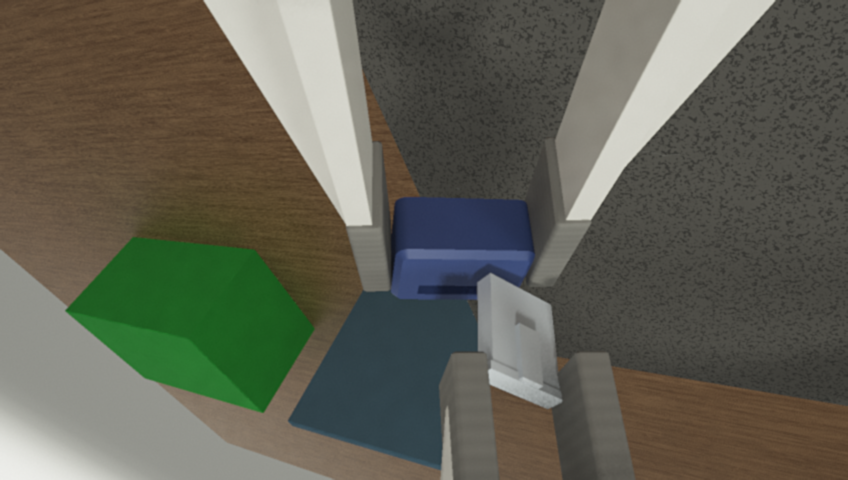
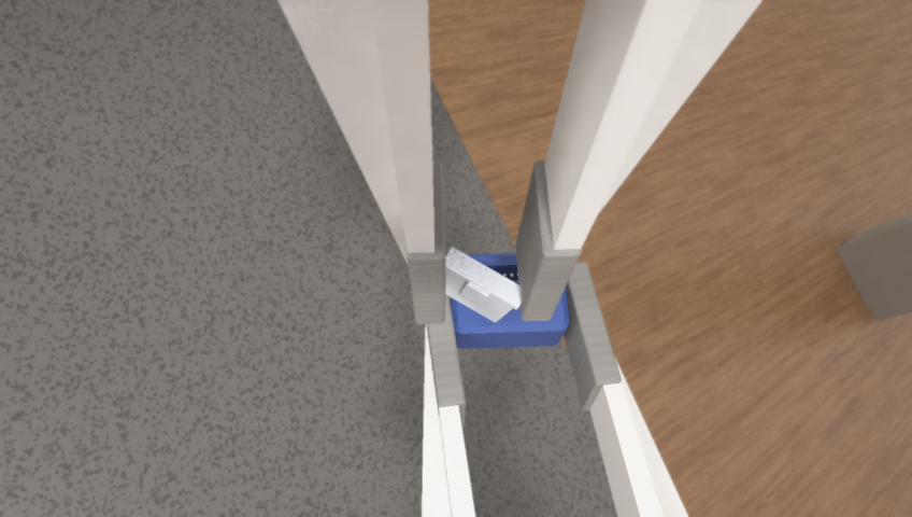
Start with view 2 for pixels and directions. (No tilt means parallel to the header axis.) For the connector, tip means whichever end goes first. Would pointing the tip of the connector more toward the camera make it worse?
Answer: No

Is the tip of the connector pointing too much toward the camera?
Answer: No

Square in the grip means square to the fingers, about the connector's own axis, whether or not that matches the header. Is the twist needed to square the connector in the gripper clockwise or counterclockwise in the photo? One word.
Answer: counterclockwise

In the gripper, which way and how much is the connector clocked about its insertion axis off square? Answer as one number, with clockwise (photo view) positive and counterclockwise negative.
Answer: 31°

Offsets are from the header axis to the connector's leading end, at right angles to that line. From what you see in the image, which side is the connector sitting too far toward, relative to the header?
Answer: The left

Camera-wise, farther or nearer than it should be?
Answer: Nearer

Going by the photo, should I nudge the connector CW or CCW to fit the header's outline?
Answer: Nudge it 30° CCW.

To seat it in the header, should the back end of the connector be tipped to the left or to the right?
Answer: left

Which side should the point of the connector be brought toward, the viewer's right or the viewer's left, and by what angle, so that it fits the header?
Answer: The viewer's right, 8°

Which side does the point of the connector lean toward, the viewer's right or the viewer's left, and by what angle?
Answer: The viewer's left, 8°
